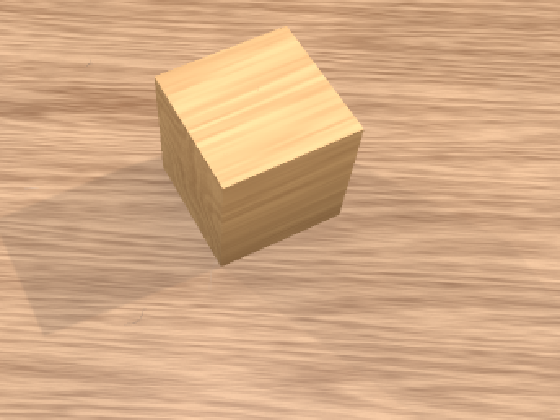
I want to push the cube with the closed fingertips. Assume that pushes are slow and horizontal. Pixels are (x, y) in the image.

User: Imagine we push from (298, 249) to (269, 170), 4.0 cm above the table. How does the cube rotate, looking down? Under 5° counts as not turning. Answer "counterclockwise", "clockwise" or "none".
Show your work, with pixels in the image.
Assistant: In the image, it goes mostly up.
The center of mass is at (252, 150). Projected to the push's height, it's at (254, 128).
The push's line passes through the center of mass.
Pushing up, through the center of mass, slides it with almost no turn.
Answer: none
